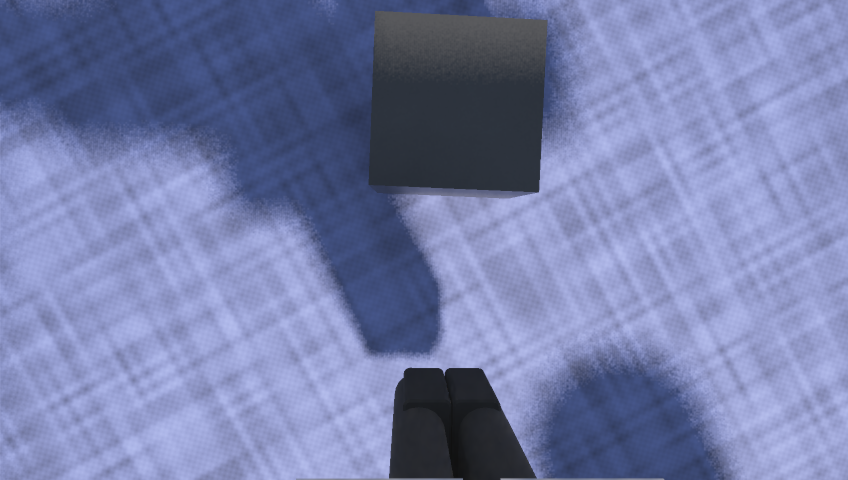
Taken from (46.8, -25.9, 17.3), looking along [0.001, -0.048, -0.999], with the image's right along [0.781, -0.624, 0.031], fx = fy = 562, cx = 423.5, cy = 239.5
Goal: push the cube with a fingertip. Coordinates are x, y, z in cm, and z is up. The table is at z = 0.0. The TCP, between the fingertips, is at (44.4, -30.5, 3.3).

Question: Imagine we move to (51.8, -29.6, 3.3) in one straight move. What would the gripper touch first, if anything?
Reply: Nothing
